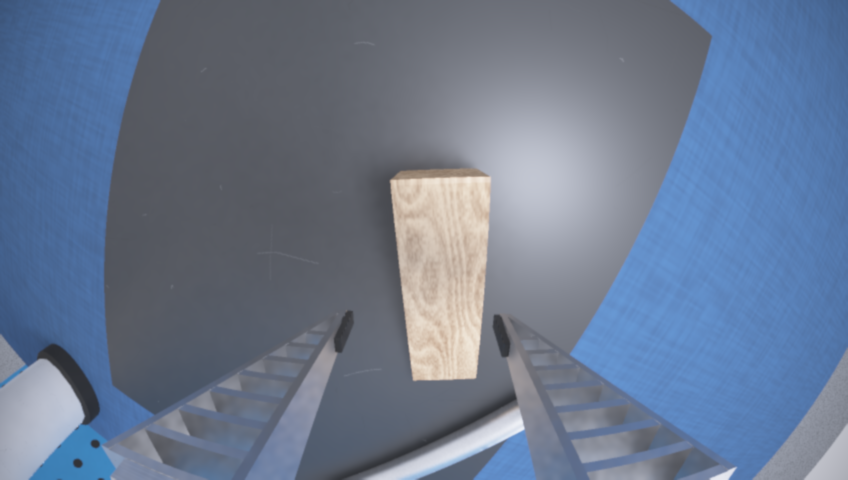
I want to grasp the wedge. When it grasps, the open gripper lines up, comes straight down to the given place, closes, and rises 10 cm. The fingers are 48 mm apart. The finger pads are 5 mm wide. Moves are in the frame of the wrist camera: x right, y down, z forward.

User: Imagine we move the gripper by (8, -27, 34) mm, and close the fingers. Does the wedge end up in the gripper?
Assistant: Yes

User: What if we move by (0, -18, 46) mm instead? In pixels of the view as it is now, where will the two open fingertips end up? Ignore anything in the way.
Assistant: (371, 258) and (475, 260)

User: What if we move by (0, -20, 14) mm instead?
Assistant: (360, 257) and (486, 260)

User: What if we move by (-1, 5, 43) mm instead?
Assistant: (369, 308) and (473, 311)

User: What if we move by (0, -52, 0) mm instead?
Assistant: (353, 166) and (493, 168)

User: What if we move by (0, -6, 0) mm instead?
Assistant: (353, 300) and (493, 303)

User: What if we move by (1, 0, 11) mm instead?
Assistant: (363, 311) and (491, 314)
